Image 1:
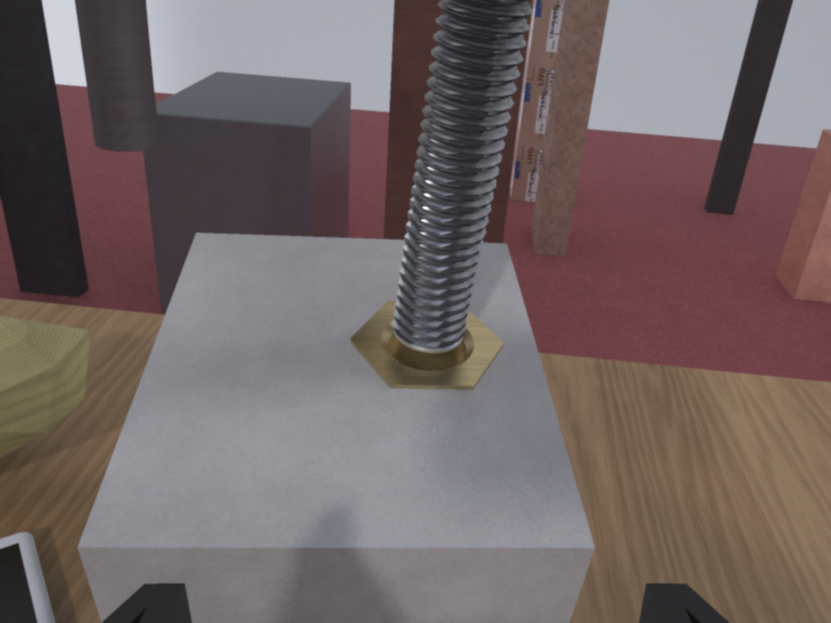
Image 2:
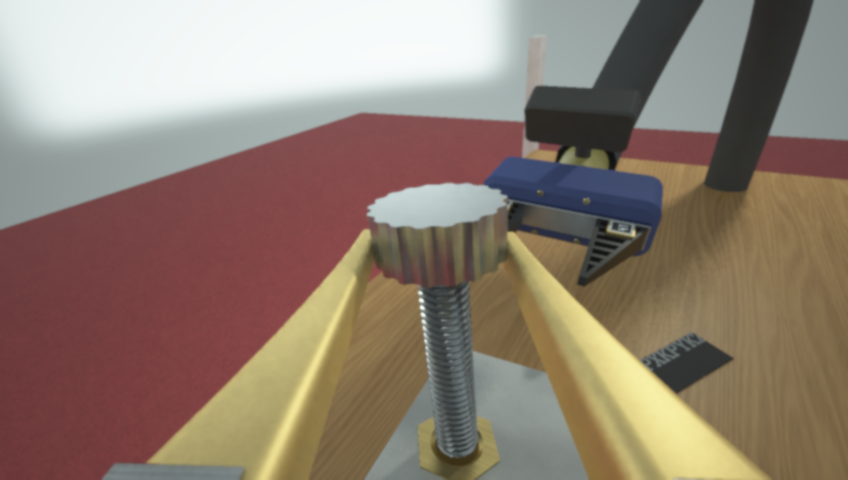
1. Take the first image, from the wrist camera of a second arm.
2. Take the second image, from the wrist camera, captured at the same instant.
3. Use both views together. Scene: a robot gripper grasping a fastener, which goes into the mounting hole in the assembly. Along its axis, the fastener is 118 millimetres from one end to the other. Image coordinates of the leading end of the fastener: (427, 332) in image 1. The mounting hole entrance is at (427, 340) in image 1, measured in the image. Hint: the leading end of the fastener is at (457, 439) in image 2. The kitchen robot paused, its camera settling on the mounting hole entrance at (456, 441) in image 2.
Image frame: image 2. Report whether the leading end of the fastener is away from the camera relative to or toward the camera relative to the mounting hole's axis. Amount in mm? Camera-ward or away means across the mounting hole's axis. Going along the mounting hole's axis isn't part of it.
toward, 1 mm
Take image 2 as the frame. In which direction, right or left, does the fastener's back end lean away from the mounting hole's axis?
left
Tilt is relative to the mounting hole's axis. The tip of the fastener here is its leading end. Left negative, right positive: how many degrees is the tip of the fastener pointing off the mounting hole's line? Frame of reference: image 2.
4.2°
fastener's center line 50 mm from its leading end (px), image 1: (458, 160)
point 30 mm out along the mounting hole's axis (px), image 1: (437, 245)
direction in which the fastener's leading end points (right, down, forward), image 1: [-0.13, 0.82, 0.55]
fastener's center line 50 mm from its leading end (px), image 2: (449, 356)
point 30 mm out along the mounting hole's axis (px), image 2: (457, 395)
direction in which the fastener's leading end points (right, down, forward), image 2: [0.10, 0.91, 0.40]
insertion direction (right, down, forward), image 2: [0.03, 0.91, 0.40]
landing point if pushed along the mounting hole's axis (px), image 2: (457, 442)
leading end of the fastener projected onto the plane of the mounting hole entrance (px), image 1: (426, 339)
